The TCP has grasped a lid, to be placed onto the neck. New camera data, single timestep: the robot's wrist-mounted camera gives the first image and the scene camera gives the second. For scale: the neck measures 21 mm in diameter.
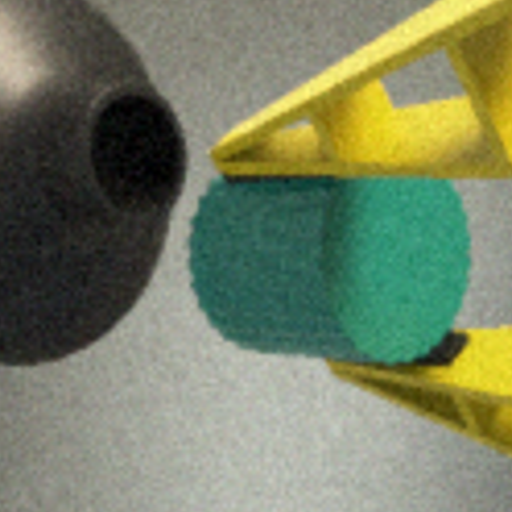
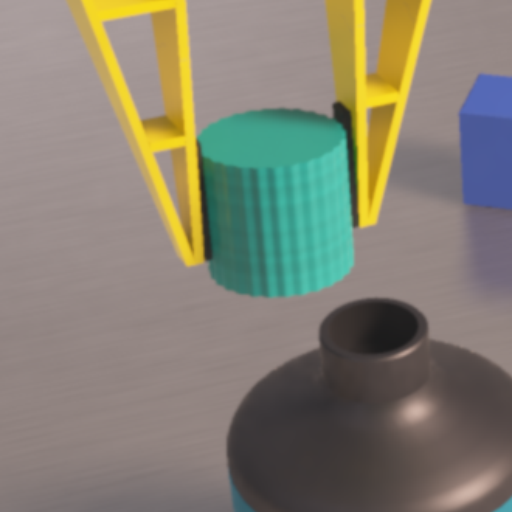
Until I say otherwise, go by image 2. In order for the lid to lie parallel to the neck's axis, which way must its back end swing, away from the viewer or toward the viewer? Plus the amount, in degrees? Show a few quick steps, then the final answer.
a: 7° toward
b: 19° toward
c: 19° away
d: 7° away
Leading end at (281, 264)
20 mm back along its center line: (272, 164)
If it were straight, that would be at (271, 171)
The difference has a component of 7.6 px away from the viewer
At about 2.93 px/mm, that's 7.6 / 2.93 = 2.6 mm
Its back end leans asin(2.6 / 20) = 7° that way, so its leading end points toward the viewer
Answer: a
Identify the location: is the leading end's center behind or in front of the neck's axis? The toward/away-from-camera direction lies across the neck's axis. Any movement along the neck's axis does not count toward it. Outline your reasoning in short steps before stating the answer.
Image 2: leading end at (281, 264), neck at (373, 327)
Image 1: leading end at (265, 253), neck at (136, 154)
Let g be the gap along the axis, d the offset away from image 2's camera, and s the offset to the right in image 2
s ≈ -16.0 mm
In image 2 it looks 13.0 mm out along the axis: 0.82 g + 0.58 d + 0.01 s = 13.0
In image 1 it looks 15.7 mm out along the axis: 0.67 g - 0.73 d - 0.12 s = 15.7
Solving: g = 17.8 mm, d = -2.5 mm
Answer: in front
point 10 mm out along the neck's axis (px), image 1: (185, 148)
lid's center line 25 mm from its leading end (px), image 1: (398, 252)
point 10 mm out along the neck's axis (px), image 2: (369, 284)
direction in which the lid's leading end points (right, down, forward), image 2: [0.02, 0.85, 0.52]
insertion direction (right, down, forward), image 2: [0.02, 0.78, 0.63]
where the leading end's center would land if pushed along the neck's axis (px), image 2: (289, 342)
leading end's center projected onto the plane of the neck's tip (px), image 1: (174, 257)
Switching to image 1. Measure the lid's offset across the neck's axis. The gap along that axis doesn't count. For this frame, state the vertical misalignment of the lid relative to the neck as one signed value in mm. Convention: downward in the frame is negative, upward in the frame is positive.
-15.1 mm
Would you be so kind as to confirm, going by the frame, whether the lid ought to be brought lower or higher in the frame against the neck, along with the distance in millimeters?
Higher, 15.1 mm
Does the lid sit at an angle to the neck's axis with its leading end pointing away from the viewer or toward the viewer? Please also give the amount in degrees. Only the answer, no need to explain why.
away, 7°
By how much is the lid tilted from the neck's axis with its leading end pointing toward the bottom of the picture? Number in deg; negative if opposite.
-1
